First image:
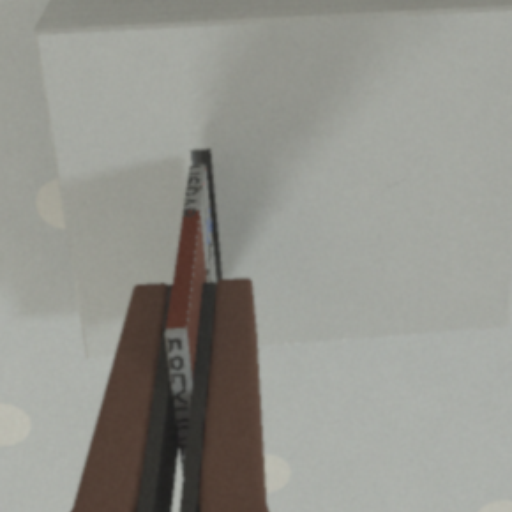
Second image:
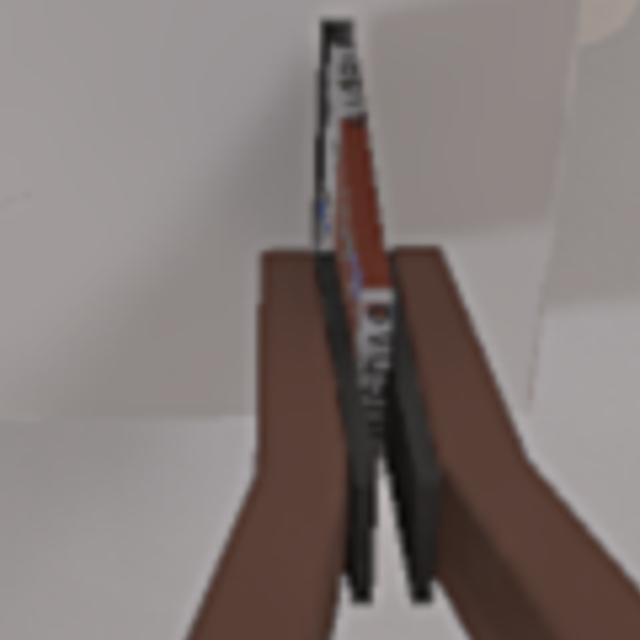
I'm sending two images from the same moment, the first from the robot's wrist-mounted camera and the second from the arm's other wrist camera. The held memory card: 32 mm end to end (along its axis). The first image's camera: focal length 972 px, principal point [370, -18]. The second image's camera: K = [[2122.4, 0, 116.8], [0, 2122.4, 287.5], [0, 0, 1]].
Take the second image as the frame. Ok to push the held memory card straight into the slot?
Yes. It's lined up and straight, so push it straight in.
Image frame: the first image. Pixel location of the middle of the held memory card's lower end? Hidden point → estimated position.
[204, 239]
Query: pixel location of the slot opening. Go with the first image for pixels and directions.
[207, 224]
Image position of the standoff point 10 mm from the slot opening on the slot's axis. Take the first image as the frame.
[202, 271]
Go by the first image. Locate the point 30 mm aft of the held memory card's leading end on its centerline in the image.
[187, 409]
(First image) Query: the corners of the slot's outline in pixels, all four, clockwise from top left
[190, 149], [210, 148], [224, 295], [204, 296]
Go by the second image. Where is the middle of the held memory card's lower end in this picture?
[337, 167]
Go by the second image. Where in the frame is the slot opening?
[332, 145]
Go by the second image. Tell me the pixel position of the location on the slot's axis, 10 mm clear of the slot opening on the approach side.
[341, 217]
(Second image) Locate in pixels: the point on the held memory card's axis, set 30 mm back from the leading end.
[366, 411]
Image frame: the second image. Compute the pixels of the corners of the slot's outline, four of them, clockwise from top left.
[320, 19], [355, 18], [343, 261], [310, 261]
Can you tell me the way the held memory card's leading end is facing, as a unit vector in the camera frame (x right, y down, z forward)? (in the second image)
[0.01, -0.63, 0.78]
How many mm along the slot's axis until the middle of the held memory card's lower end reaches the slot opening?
3.2 mm
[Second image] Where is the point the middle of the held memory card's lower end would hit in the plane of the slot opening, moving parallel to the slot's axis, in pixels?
[334, 144]
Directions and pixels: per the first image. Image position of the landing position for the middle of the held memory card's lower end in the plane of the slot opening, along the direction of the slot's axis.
[206, 225]
